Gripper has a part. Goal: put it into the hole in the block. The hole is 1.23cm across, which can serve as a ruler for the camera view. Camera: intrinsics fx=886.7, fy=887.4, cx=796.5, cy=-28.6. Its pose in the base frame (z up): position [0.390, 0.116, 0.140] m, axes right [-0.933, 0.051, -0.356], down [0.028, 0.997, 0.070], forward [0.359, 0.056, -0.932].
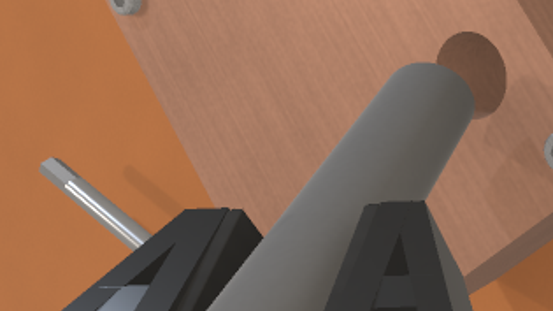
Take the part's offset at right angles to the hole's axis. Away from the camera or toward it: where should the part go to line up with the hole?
Toward it
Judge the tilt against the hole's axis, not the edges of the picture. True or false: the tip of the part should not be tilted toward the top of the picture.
True
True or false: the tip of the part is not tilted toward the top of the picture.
False
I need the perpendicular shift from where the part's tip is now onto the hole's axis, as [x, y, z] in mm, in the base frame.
[-2.0, -2.4, 0.0]
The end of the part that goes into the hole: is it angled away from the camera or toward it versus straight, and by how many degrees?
Away from the camera, 16°
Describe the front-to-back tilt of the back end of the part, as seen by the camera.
Leaning toward the camera
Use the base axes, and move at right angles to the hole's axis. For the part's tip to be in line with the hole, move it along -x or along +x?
-x
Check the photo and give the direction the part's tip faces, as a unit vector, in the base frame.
[0.34, -0.35, -0.87]
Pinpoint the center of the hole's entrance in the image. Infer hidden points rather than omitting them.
[470, 75]
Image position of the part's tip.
[429, 101]
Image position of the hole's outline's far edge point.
[437, 84]
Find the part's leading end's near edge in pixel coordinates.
[468, 85]
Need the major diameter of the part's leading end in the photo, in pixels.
92
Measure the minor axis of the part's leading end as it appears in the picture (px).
73
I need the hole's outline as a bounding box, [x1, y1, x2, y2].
[435, 31, 506, 119]
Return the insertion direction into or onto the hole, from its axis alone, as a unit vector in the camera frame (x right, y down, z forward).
[0.36, -0.07, 0.93]
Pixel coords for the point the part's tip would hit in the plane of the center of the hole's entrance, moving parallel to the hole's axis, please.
[460, 92]
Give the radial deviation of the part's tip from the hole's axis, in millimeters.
3
